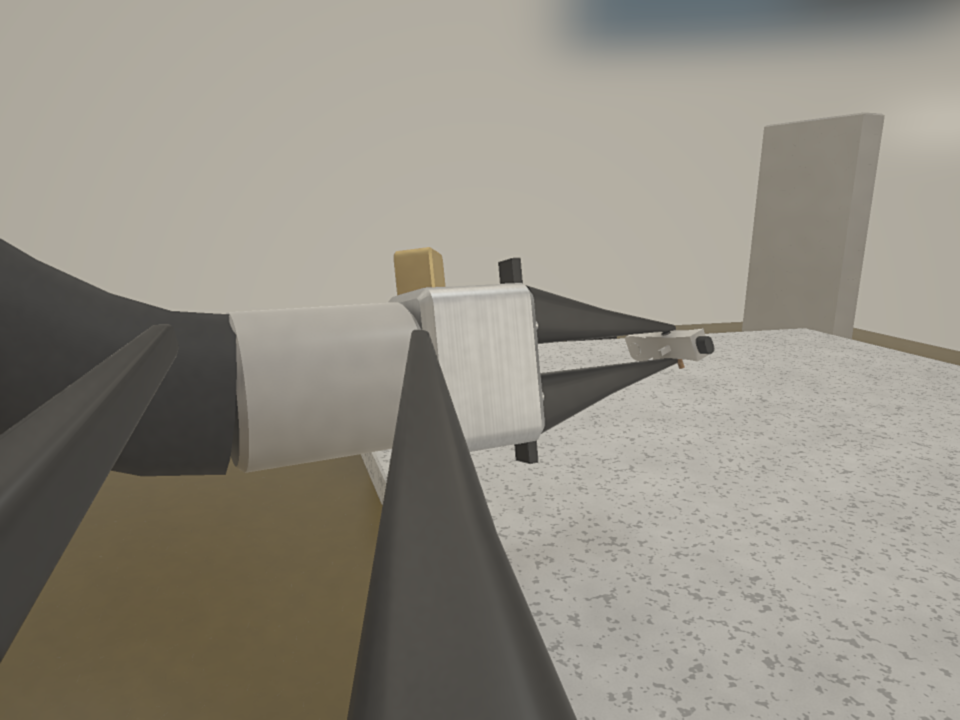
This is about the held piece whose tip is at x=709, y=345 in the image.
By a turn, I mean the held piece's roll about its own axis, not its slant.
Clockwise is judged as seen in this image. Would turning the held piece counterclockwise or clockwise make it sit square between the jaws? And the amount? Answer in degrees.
clockwise, 19°
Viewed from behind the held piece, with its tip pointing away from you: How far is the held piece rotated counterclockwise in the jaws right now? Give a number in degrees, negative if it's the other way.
-19
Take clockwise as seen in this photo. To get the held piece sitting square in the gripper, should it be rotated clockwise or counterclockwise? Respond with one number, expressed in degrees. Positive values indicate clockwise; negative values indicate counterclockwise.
19
